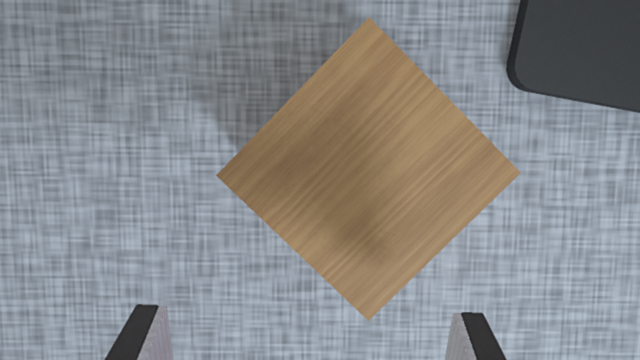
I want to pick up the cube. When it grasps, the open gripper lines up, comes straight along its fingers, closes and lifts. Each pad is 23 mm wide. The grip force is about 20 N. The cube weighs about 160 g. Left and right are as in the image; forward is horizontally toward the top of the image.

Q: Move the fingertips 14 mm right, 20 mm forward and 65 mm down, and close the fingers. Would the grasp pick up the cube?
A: No.

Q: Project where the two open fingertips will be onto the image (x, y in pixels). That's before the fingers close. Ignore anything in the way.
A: [261, 209] and [443, 214]

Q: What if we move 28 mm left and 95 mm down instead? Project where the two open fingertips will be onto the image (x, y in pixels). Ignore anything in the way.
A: [164, 246] and [319, 250]

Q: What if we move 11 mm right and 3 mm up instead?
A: [217, 350] and [497, 356]

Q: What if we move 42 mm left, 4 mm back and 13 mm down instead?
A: [22, 339] and [269, 345]

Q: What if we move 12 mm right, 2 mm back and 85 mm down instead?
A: [262, 256] and [424, 260]

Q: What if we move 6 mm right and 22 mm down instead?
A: [216, 310] and [448, 316]

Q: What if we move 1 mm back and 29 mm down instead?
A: [199, 305] and [420, 310]
